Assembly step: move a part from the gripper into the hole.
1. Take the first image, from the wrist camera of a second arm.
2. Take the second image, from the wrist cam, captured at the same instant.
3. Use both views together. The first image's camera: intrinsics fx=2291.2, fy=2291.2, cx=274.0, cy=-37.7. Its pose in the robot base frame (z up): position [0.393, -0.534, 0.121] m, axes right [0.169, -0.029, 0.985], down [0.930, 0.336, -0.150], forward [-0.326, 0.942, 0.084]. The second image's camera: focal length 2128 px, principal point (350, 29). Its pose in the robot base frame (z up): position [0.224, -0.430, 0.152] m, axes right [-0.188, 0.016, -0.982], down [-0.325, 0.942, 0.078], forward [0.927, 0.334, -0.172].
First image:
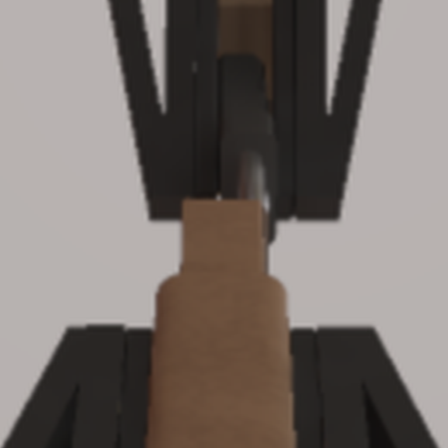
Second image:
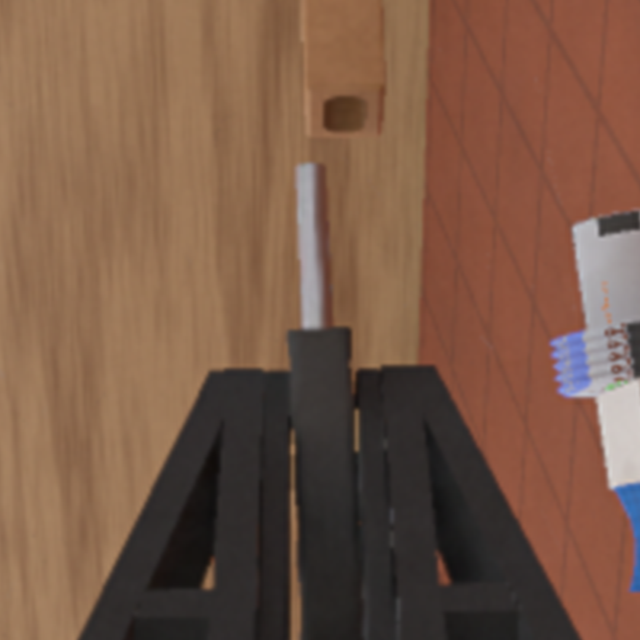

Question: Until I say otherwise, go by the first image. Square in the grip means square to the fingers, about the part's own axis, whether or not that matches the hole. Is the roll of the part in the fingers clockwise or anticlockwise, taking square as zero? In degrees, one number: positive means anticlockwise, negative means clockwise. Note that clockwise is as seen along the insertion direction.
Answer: -1

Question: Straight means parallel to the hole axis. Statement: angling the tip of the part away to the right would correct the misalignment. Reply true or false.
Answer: false

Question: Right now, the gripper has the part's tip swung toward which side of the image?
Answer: Right

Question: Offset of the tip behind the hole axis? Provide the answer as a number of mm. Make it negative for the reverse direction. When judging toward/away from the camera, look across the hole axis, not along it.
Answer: 1

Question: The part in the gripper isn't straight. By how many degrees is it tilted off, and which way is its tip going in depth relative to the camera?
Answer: 8°, tip toward the camera

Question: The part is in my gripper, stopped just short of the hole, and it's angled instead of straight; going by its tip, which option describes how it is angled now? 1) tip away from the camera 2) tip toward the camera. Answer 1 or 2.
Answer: 2

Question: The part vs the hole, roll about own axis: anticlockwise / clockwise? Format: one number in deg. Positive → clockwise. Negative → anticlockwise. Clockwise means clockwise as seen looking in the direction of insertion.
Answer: 0

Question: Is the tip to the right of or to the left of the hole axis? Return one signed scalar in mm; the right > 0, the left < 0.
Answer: 2

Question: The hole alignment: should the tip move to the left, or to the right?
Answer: Left
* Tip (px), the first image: (255, 243)
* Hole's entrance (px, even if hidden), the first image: (221, 259)
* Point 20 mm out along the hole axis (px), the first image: (222, 131)
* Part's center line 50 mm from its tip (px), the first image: (232, 48)
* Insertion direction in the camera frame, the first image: [0.02, 0.38, -0.92]
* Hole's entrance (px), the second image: (344, 114)
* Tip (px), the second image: (311, 171)
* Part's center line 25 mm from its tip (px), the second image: (328, 542)
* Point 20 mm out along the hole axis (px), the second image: (350, 399)
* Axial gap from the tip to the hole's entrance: 4 mm
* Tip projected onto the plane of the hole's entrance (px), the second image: (310, 120)
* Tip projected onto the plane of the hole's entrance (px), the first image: (255, 270)
